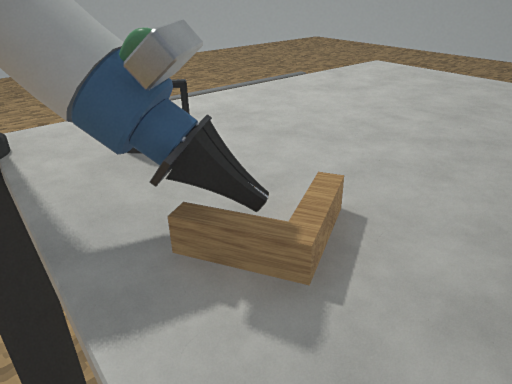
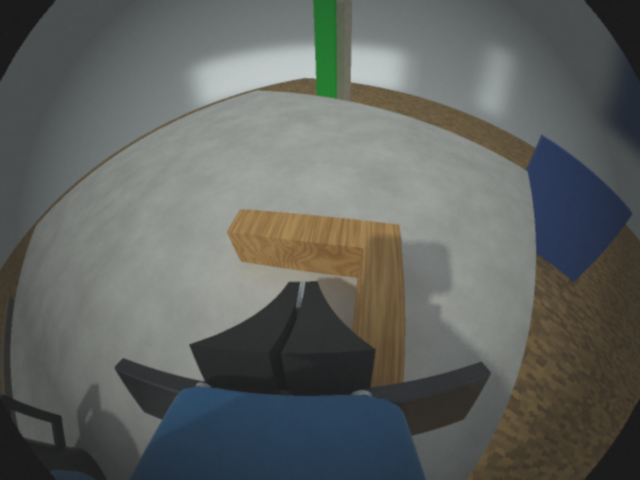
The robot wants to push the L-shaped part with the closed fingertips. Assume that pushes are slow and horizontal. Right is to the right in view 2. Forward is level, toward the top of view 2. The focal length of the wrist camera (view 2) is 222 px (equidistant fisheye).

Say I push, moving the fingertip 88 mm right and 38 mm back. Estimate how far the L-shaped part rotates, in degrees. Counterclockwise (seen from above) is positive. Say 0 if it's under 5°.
42

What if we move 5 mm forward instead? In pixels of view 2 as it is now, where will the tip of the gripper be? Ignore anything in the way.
[304, 284]

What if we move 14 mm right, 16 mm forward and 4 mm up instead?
[329, 264]

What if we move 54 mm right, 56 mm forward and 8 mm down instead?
[381, 227]

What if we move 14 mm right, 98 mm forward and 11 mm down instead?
[325, 196]

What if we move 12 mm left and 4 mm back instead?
[281, 298]

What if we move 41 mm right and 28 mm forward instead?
[371, 250]

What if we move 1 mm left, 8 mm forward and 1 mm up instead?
[303, 278]
